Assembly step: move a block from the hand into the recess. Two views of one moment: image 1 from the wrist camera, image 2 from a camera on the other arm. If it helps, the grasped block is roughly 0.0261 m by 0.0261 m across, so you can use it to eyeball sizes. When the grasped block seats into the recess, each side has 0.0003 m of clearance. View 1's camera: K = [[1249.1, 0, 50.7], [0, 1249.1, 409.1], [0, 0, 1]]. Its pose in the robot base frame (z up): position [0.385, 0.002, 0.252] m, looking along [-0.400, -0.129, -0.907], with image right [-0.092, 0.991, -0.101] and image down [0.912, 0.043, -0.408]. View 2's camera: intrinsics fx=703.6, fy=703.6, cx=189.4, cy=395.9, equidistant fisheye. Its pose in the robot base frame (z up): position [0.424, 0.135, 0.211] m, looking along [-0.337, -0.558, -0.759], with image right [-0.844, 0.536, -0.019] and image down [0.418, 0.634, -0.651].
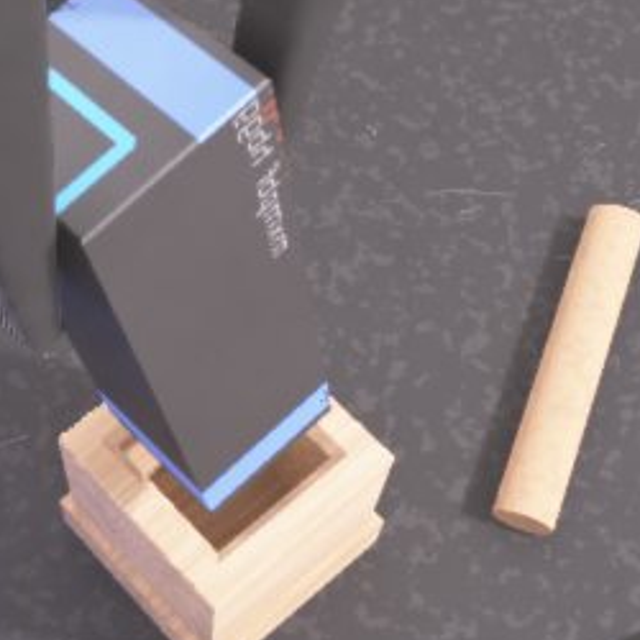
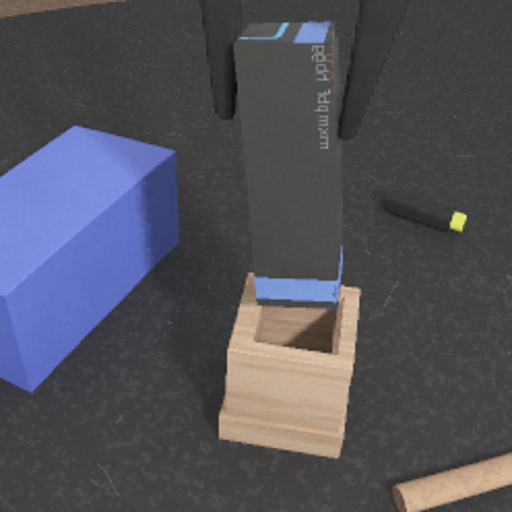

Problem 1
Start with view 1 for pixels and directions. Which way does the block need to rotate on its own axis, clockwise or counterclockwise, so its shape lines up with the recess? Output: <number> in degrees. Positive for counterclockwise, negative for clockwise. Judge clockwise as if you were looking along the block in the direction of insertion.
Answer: 0
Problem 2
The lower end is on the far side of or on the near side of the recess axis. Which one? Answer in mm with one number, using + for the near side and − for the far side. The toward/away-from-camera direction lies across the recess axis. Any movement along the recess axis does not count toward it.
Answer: -0.9
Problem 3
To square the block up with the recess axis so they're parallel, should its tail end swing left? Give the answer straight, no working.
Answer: no
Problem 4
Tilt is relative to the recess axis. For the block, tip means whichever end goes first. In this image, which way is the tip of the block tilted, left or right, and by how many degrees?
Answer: Right, 10 degrees
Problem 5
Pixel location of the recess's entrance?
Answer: (223, 447)
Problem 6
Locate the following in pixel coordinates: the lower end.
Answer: (219, 412)
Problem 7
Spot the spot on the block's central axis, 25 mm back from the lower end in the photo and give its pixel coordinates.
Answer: (193, 346)
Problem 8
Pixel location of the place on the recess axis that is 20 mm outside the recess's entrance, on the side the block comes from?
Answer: (226, 400)
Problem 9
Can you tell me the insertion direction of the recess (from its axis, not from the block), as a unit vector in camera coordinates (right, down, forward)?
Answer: [0.10, 0.41, 0.91]
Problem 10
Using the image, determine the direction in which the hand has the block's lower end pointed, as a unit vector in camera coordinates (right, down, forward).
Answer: [0.27, 0.40, 0.88]
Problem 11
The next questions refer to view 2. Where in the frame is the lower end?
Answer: (301, 286)
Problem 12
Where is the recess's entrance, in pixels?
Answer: (297, 317)
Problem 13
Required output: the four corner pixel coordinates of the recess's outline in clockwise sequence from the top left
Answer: (265, 286), (338, 298), (332, 350), (253, 337)
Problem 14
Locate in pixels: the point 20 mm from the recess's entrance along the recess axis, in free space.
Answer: (303, 272)
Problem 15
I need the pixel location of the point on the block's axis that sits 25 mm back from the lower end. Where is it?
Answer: (298, 220)
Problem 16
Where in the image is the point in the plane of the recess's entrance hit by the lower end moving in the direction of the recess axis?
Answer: (298, 314)
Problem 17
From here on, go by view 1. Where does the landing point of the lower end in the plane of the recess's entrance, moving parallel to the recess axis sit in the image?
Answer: (217, 442)
